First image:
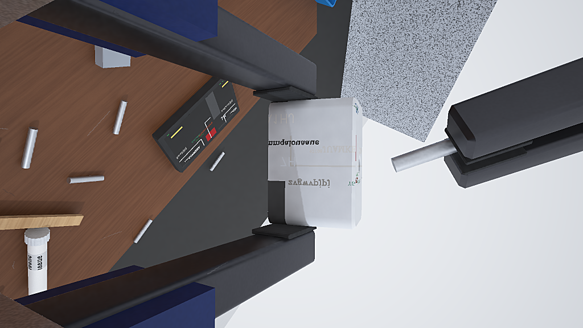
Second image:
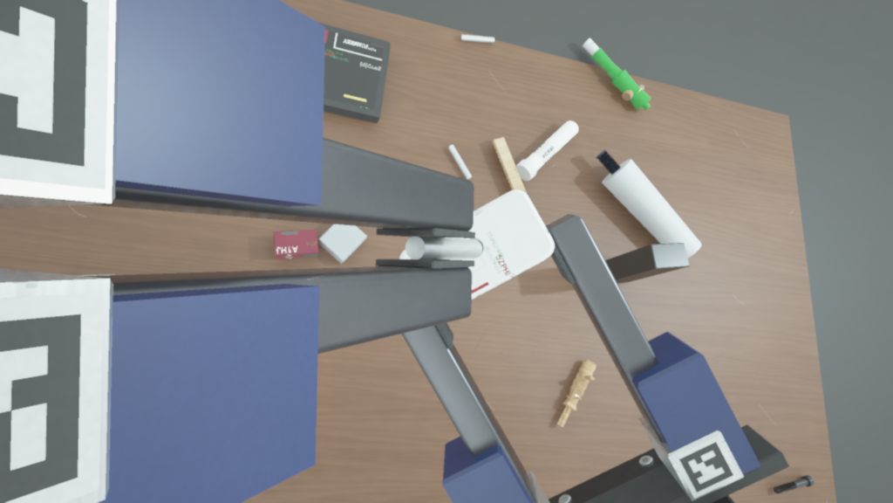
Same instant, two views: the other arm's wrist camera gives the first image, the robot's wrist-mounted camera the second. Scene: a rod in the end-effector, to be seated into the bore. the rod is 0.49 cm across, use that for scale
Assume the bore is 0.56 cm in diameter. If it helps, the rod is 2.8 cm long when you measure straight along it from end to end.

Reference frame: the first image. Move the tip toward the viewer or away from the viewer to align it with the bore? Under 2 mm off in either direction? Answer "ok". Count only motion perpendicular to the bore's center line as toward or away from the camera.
ok

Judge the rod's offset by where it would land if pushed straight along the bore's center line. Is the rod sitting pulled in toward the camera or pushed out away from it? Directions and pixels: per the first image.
Pulled in toward the camera, 1 mm.

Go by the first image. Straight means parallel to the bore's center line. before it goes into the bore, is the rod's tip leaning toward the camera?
yes

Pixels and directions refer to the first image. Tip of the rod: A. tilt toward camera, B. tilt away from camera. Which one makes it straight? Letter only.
B
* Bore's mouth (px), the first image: (359, 164)
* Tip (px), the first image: (393, 165)
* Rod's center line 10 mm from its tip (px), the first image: (425, 154)
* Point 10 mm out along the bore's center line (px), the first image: (391, 164)
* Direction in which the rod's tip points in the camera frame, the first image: [-0.92, 0.34, 0.18]
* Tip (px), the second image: (473, 249)
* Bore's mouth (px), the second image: (473, 247)
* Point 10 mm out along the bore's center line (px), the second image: (470, 244)
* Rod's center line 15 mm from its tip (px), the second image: (445, 248)
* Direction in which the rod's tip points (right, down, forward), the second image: [0.50, 0.01, 0.87]
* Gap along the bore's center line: 11 mm
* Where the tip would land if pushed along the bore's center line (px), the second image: (476, 252)
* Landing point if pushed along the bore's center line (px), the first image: (359, 165)

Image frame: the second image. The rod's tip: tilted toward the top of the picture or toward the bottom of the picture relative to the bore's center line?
Up

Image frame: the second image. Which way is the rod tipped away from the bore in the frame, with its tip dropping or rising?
rising
